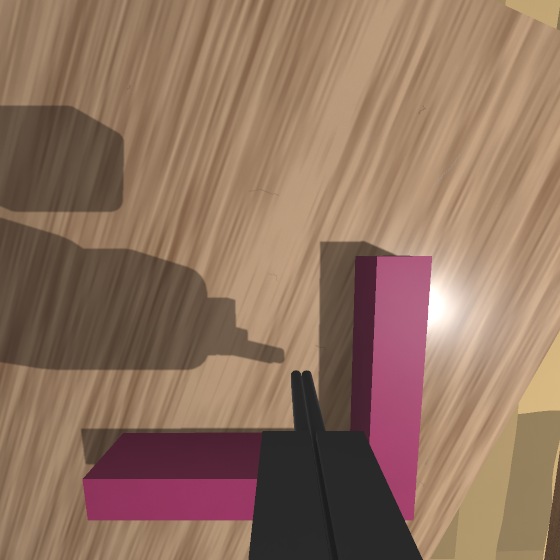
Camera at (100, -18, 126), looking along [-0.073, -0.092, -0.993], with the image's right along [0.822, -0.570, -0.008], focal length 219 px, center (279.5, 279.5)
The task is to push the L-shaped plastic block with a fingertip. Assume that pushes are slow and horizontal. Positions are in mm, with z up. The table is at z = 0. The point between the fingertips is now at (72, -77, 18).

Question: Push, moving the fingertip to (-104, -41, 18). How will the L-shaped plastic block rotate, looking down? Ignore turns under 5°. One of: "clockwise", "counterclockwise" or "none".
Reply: none

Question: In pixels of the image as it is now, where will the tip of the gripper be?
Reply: (8, 493)

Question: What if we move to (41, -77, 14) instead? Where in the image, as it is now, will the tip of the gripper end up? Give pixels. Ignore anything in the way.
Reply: (253, 404)

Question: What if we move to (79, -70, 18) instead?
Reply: (303, 360)

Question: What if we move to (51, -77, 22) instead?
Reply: (267, 403)
